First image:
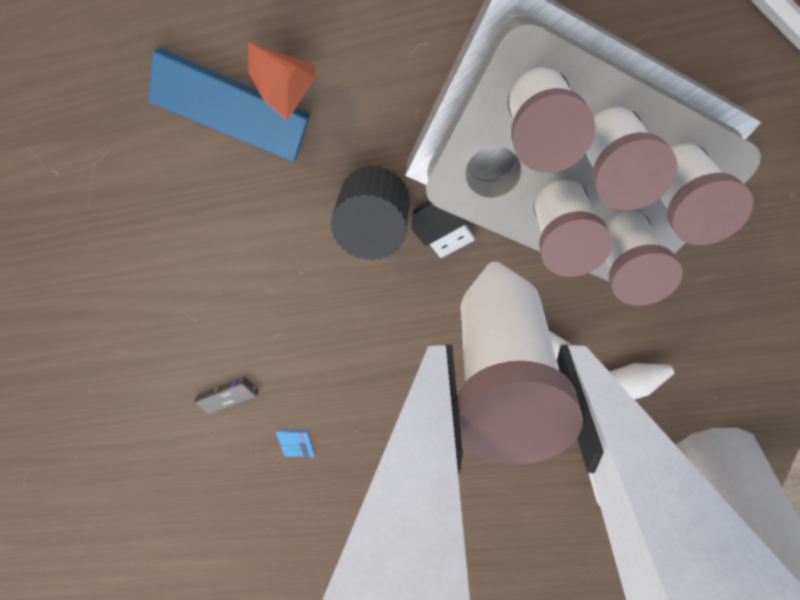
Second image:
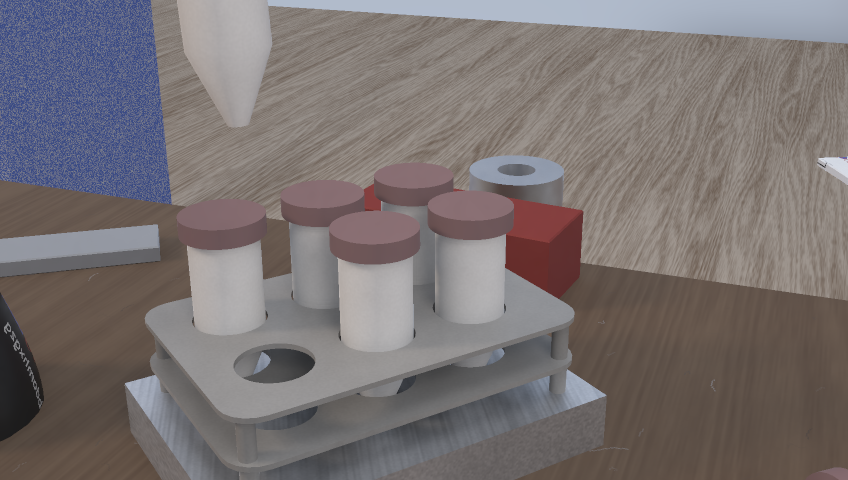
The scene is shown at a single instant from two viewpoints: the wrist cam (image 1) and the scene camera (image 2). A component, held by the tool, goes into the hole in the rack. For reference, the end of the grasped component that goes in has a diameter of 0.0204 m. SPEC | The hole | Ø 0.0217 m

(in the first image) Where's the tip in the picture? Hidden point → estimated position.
[494, 269]
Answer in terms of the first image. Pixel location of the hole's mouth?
[493, 173]
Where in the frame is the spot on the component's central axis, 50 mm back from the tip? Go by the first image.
[514, 397]
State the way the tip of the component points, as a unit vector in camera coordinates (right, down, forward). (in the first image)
[0.06, -0.59, 0.81]
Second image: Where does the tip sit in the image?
[238, 124]
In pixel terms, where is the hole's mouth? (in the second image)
[274, 362]
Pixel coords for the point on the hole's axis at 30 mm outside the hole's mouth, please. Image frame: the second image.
[267, 259]
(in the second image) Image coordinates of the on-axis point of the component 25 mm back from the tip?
[224, 19]
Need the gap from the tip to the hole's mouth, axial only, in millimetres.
66.2 mm
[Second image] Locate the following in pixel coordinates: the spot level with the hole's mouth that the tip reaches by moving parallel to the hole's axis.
[256, 367]
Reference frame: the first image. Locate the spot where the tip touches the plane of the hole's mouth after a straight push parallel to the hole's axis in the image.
[482, 167]
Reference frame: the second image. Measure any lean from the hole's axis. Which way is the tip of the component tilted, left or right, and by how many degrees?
Right, 3 degrees
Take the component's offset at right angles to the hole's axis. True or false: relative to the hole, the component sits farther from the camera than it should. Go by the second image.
False
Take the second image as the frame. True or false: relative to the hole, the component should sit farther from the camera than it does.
True
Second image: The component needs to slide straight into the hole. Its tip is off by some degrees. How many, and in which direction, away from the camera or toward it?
3 degrees, toward the camera.
